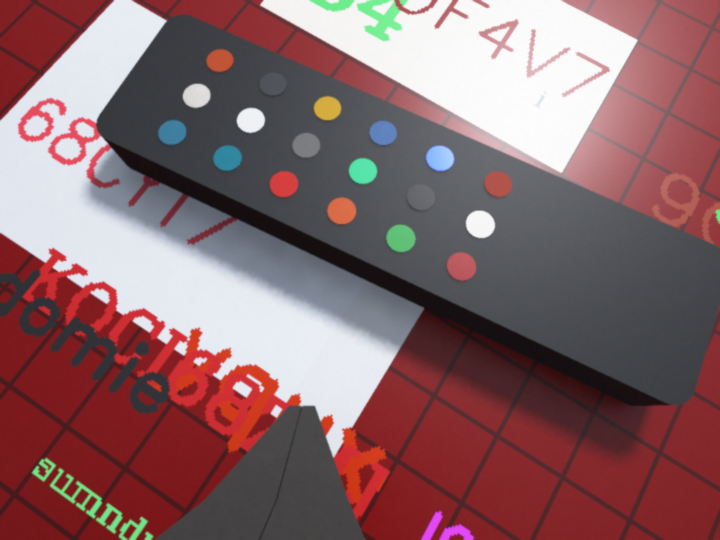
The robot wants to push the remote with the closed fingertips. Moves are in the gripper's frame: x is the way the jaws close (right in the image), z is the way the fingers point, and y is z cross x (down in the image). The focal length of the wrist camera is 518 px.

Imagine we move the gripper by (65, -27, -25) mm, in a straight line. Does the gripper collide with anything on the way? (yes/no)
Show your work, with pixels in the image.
Path of the gripper's tip: (302, 439) to (642, 359)
Height above the table: 6 mm to 40 mm
Nothing is in the way.
Answer: no

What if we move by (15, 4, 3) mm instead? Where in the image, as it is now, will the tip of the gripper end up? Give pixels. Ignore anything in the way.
(364, 447)

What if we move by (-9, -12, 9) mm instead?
(270, 378)

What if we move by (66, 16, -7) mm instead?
(585, 516)
